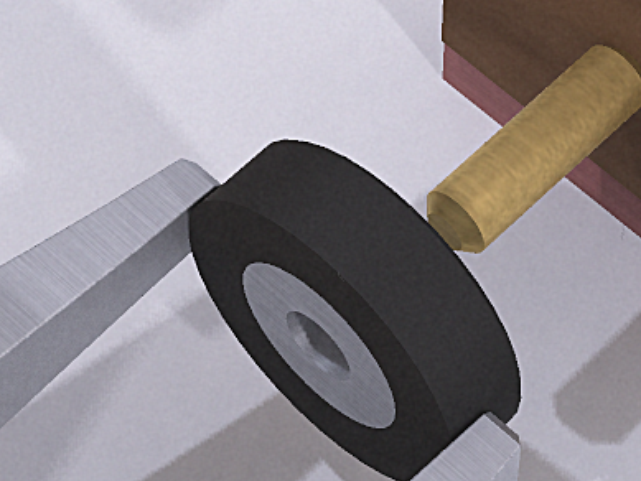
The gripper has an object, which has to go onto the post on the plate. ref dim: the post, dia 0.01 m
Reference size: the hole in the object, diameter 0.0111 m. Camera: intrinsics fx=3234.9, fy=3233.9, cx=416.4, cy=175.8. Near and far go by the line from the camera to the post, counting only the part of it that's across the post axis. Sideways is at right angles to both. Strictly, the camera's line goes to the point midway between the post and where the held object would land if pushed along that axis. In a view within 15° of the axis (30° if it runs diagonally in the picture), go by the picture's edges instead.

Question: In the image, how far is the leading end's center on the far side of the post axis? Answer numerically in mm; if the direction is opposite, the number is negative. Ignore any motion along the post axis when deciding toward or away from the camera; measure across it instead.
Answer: 0.0
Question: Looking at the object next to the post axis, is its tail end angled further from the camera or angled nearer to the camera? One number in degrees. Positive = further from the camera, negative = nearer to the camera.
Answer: 0
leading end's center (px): (390, 280)
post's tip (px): (444, 232)
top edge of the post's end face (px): (428, 214)
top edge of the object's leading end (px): (268, 145)
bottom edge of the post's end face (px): (460, 249)
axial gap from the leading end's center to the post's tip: 9.8 mm
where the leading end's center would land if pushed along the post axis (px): (444, 232)
